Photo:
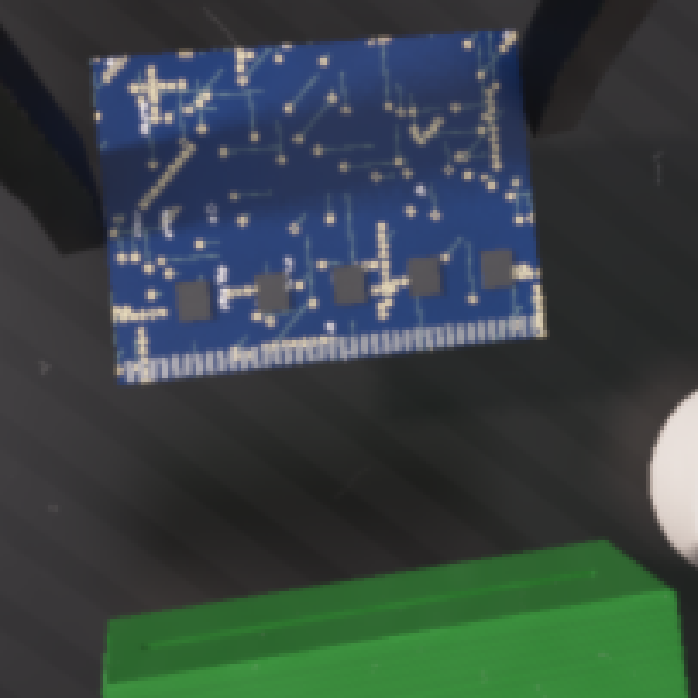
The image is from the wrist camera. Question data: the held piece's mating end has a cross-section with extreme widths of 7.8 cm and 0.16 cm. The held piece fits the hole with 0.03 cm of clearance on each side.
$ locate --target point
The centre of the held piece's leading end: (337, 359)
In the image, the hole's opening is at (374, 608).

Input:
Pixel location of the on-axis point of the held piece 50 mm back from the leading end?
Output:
(312, 84)
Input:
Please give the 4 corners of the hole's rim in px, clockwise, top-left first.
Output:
(147, 643), (585, 570), (590, 575), (147, 649)
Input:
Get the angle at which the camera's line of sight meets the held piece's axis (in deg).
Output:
81°
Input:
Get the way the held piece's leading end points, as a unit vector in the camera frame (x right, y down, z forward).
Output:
[0.09, 1.00, -0.02]
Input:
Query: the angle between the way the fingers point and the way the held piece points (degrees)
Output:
59°
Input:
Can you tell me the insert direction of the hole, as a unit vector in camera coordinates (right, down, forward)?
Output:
[0.10, 0.99, -0.02]
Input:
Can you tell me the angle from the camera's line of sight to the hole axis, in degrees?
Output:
68°
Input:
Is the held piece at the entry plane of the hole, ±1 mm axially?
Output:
no
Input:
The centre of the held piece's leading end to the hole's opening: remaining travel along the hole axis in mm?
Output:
40.4 mm
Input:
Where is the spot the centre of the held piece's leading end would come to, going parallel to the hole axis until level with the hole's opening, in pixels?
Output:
(361, 583)
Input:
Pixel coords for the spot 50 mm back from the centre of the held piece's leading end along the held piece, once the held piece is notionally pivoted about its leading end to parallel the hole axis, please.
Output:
(309, 84)
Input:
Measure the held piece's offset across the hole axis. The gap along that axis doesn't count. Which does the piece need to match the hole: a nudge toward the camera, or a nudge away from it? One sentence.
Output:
It needs a nudge toward the camera.
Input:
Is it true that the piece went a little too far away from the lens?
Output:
Yes
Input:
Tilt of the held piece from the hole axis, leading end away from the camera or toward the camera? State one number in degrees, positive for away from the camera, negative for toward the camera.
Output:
0
